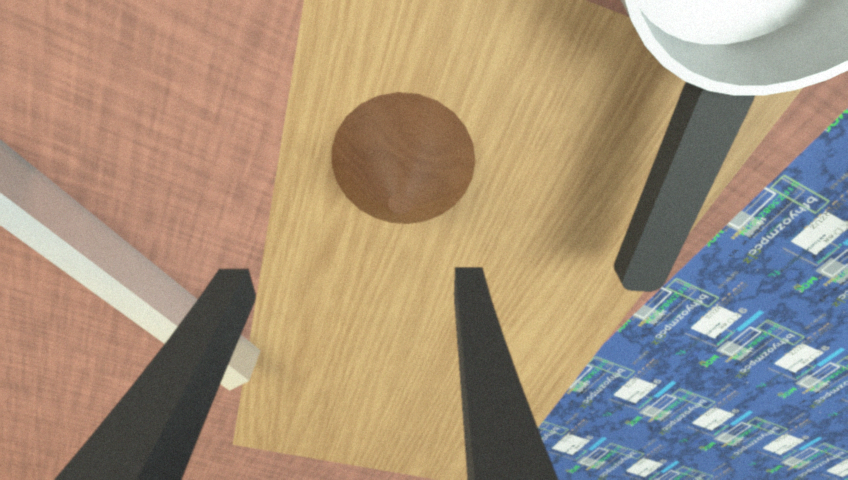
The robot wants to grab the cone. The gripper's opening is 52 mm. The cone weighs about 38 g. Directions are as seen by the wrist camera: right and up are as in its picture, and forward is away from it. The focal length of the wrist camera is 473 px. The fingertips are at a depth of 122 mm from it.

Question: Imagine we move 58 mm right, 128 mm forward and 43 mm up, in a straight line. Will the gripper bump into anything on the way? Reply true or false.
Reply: true

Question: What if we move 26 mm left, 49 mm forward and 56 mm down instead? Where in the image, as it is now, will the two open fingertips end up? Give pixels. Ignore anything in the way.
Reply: (229, 424) and (373, 424)

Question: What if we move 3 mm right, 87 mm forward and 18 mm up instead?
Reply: (329, 224) and (447, 223)

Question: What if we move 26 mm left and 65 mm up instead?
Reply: (150, 28) and (351, 26)
